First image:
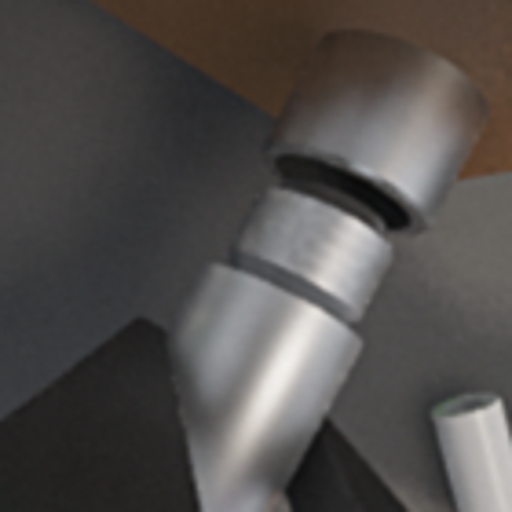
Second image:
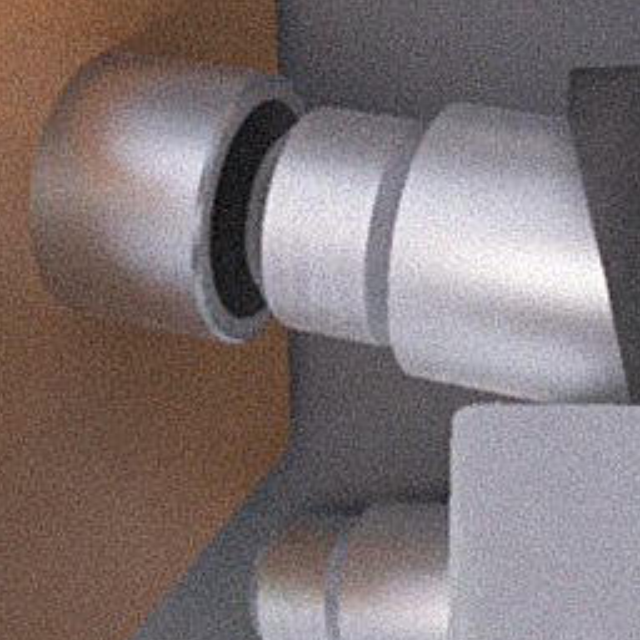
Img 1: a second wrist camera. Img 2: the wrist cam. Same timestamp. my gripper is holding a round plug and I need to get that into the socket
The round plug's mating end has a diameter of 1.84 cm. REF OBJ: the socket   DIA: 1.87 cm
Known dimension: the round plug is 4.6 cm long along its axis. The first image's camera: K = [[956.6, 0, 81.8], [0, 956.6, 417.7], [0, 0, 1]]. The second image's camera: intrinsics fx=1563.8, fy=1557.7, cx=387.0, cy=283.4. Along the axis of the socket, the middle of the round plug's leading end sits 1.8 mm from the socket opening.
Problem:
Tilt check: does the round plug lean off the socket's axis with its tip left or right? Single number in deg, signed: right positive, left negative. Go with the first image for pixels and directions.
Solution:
0

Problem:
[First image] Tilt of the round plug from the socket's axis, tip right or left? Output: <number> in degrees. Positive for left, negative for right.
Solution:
0

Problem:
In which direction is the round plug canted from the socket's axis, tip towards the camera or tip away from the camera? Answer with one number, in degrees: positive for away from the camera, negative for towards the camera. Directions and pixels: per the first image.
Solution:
0

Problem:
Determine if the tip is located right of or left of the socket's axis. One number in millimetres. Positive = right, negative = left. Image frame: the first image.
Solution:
0.0
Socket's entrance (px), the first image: [341, 192]
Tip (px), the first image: [334, 205]
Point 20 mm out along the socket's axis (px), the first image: [265, 335]
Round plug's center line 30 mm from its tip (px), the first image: [220, 419]
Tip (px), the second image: [280, 212]
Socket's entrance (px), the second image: [260, 209]
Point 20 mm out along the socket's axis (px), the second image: [489, 248]
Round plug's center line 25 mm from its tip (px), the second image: [572, 263]
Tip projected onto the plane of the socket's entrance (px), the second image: [260, 209]
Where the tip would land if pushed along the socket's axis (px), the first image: [342, 192]
